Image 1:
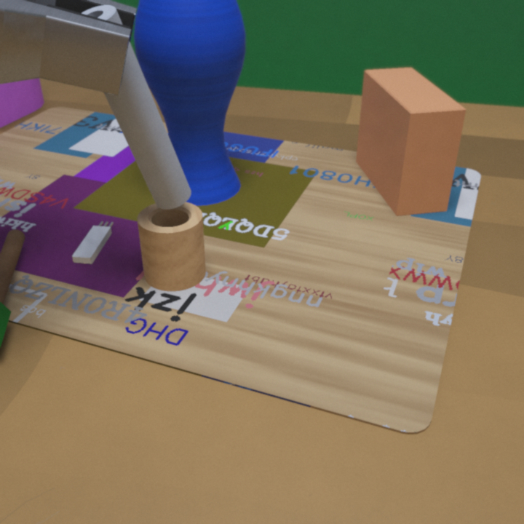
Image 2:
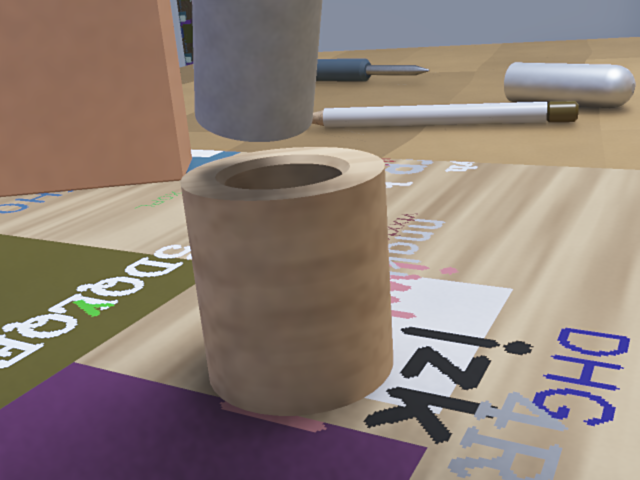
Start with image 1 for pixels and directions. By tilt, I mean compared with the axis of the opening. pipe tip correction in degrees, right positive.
-15

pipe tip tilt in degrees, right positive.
15

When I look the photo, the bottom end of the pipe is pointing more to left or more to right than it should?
right

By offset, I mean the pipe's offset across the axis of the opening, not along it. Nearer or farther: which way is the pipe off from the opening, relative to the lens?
Farther

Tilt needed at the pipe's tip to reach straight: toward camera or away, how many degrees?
Toward, 8°

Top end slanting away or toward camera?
toward

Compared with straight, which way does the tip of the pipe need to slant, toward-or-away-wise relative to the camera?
Toward the camera

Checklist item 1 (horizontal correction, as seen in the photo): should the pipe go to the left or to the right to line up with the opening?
Left

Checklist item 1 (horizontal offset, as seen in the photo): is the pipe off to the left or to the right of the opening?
Right

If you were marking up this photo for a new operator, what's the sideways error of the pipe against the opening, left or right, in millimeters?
Right, 2.1 mm
